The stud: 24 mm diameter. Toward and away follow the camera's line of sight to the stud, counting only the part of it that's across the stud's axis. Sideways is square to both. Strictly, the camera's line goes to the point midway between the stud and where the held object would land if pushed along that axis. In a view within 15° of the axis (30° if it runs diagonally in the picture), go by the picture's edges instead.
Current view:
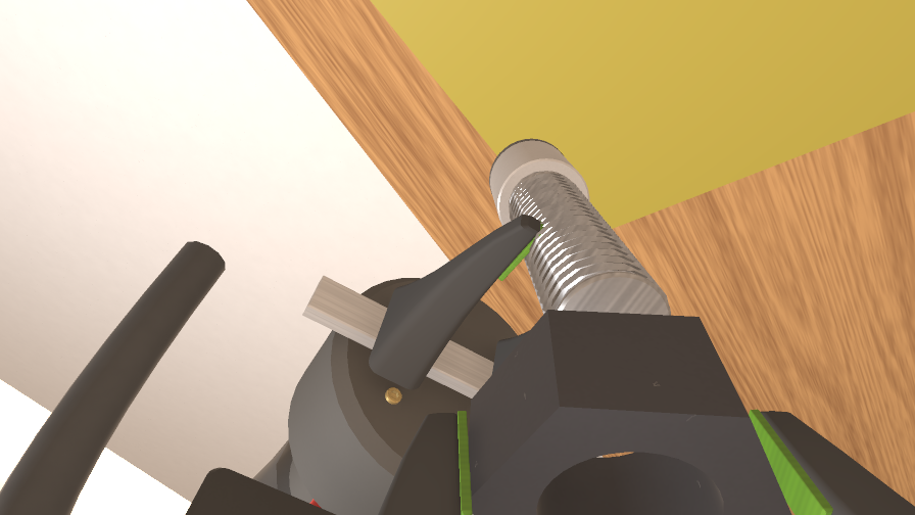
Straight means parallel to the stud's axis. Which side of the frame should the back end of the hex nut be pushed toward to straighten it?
Right
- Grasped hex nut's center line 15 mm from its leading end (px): (620, 481)
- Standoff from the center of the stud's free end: 19.0 mm
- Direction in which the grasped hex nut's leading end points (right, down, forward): [0.08, -0.50, 0.86]
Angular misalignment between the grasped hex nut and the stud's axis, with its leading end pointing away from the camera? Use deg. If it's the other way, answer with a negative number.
-5
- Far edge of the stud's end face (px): (633, 370)
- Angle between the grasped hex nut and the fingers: 7 deg
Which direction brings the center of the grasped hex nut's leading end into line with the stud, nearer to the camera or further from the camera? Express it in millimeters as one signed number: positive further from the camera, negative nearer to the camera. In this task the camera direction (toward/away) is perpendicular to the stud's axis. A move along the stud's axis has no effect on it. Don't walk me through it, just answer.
-0.8
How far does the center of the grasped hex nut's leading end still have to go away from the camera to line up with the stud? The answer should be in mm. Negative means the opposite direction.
-0.8
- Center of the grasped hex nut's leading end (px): (604, 406)
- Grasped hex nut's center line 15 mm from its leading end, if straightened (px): (631, 471)
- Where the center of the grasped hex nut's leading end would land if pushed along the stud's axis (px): (579, 346)
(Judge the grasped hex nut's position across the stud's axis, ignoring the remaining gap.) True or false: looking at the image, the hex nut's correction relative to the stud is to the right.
True
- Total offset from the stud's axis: 7.5 mm
